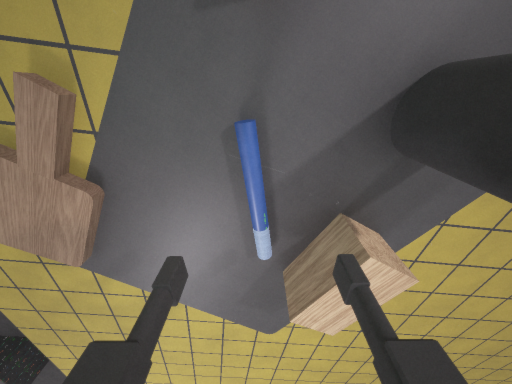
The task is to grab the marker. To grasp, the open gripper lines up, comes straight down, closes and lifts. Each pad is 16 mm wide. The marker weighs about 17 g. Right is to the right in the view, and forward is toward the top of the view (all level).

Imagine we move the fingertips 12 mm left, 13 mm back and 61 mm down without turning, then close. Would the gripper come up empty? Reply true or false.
true

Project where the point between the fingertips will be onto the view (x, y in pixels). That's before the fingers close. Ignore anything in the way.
(246, 221)

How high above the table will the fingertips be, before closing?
15 mm
